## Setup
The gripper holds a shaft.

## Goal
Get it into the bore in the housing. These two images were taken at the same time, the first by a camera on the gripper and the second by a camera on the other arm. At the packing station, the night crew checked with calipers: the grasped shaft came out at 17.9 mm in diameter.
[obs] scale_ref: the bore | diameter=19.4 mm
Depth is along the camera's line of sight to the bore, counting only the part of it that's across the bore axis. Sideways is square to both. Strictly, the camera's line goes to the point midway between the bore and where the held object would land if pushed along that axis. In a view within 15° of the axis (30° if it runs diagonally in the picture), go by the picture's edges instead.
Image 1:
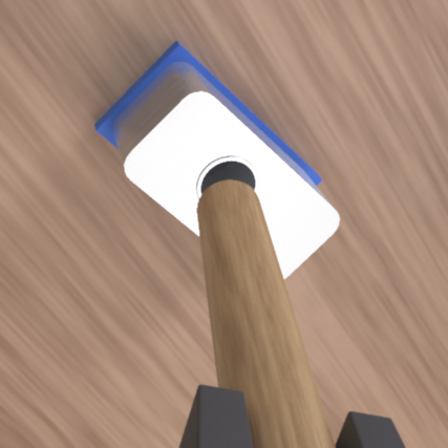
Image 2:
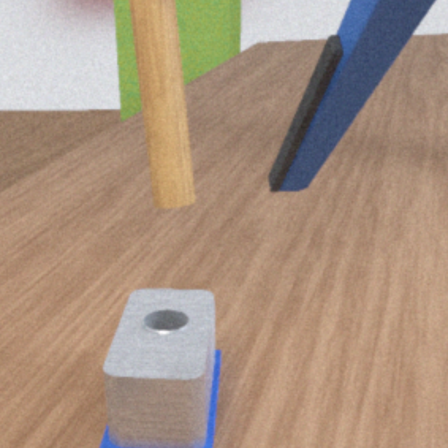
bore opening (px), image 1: [228, 186]
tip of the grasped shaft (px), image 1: [228, 209]
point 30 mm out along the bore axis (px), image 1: [252, 230]
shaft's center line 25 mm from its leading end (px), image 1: [238, 256]
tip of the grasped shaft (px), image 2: [174, 203]
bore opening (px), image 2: [166, 320]
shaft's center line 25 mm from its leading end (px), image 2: [168, 144]
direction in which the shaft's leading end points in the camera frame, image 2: [0.15, 0.95, 0.27]
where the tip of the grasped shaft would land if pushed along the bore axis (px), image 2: [177, 299]
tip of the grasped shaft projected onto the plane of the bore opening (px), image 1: [194, 144]
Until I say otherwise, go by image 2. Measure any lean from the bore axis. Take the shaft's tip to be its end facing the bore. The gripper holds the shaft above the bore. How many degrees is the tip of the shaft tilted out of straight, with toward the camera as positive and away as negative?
+7.8°
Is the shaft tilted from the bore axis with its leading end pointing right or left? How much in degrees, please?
4.3° right
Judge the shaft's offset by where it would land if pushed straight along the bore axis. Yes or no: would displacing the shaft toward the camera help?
Yes
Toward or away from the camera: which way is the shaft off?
Away from the camera
